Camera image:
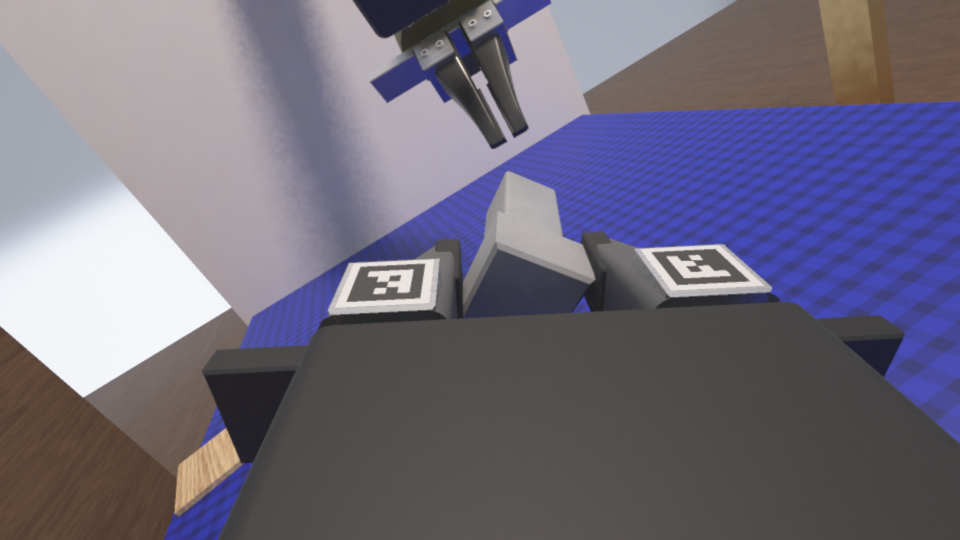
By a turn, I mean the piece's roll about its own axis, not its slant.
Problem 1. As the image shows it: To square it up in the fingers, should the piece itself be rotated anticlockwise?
yes

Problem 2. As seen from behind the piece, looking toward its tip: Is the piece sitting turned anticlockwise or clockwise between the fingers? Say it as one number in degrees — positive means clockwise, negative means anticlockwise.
24

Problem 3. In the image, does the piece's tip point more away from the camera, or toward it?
away
